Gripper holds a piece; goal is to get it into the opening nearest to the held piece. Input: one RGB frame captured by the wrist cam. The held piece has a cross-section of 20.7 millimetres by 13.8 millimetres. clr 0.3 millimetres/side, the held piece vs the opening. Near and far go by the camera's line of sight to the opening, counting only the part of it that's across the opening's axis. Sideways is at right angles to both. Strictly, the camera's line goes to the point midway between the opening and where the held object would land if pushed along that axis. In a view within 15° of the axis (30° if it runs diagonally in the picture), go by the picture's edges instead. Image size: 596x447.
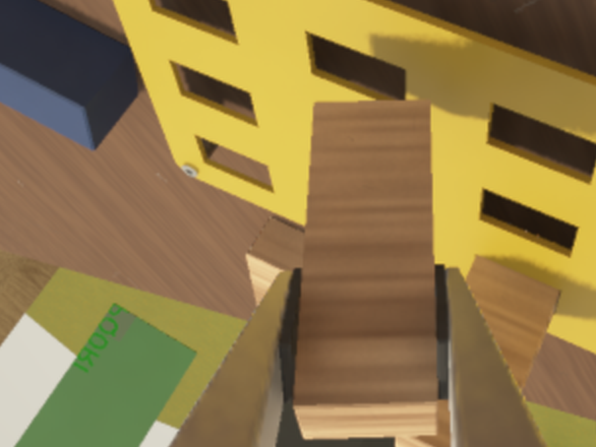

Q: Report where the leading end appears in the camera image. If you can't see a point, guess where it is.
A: (374, 121)
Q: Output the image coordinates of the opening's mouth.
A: (356, 71)
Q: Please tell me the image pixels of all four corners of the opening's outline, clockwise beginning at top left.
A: (304, 30), (405, 69), (406, 112), (311, 74)
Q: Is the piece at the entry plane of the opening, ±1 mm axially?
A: No
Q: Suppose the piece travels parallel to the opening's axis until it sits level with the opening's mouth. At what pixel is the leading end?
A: (399, 78)
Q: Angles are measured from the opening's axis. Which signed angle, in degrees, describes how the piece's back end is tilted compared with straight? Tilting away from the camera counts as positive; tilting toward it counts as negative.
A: -11°
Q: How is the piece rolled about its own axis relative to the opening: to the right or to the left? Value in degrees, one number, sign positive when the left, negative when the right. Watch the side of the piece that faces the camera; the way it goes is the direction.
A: 1
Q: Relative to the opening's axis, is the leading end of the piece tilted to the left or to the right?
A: Left
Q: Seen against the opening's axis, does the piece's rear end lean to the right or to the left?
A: Right
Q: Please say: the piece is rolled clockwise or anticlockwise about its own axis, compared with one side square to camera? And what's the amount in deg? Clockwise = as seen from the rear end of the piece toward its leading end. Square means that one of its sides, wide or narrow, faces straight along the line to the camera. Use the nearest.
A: 4° anticlockwise
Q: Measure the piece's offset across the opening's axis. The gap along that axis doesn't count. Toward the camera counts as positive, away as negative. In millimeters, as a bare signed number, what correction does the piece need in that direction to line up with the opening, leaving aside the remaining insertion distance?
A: -6
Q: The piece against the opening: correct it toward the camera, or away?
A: away
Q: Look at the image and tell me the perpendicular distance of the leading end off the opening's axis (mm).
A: 10
